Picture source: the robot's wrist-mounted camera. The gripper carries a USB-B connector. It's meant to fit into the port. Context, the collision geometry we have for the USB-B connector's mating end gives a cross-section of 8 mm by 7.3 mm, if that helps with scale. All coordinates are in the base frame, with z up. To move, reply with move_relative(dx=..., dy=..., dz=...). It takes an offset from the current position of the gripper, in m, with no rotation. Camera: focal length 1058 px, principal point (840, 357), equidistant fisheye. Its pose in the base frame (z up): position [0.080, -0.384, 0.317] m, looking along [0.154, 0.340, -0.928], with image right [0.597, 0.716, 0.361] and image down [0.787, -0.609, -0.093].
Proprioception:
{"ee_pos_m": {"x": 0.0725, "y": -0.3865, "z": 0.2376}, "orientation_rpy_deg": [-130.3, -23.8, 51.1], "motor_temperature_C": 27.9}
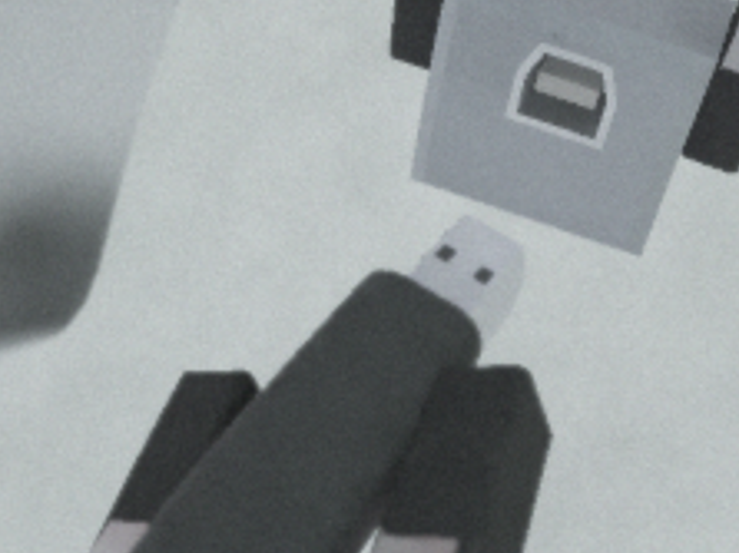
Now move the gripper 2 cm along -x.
move_relative(dx=-0.0200, dy=0.0000, dz=0.0000)
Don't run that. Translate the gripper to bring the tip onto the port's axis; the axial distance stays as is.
move_relative(dx=-0.0007, dy=0.0014, dz=0.0022)
